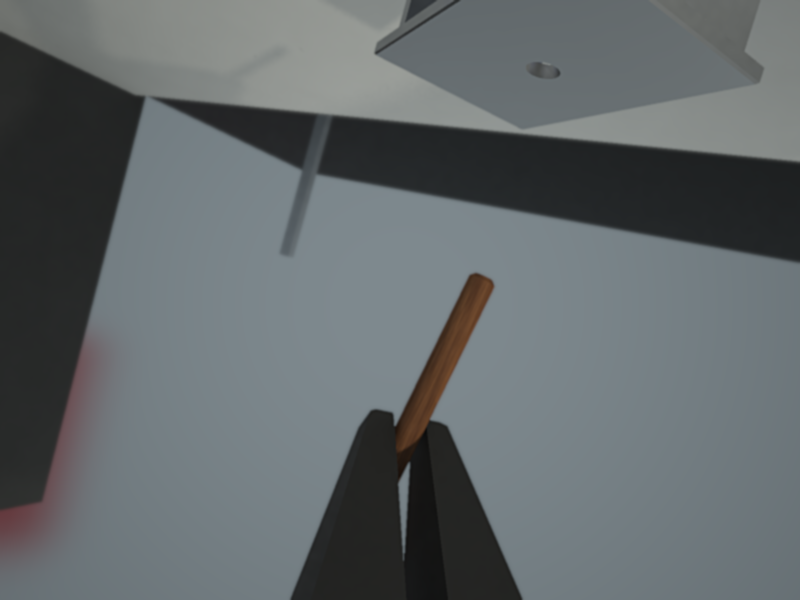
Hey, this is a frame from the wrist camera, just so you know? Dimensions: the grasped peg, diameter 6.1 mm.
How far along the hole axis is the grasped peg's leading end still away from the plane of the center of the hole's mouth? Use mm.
43.3 mm
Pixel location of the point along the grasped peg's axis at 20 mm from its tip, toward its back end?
(443, 359)
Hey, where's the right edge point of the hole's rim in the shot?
(560, 74)
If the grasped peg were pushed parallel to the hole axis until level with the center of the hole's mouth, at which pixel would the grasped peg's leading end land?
(542, 79)
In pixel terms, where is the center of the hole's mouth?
(542, 70)
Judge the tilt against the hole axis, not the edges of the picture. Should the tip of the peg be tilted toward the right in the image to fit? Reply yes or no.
no
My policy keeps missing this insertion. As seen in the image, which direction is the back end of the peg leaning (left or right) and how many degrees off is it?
Left, 10 degrees
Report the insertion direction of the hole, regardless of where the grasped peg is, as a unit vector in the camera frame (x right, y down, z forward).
[0.28, -0.96, -0.05]
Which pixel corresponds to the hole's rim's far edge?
(540, 78)
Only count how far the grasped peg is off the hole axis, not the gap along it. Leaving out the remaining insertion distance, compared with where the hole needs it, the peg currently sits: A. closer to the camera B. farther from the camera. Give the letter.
B
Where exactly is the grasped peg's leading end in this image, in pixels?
(484, 276)
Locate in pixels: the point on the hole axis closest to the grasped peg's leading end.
(482, 275)
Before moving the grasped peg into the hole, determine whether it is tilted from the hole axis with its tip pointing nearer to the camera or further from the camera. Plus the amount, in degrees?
4 deg further
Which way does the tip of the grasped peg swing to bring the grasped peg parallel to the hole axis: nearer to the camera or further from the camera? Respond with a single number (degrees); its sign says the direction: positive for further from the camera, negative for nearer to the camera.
-4
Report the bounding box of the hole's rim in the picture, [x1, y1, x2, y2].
[525, 62, 560, 79]
